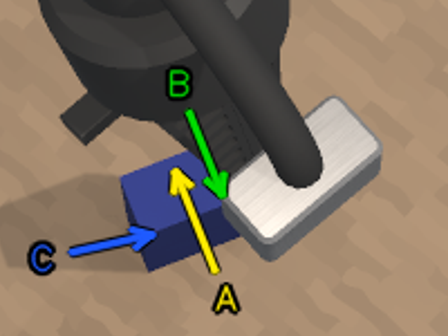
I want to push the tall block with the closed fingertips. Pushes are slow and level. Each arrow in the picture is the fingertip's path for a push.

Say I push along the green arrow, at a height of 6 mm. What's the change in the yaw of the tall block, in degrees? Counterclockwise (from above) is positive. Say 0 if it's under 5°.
-20
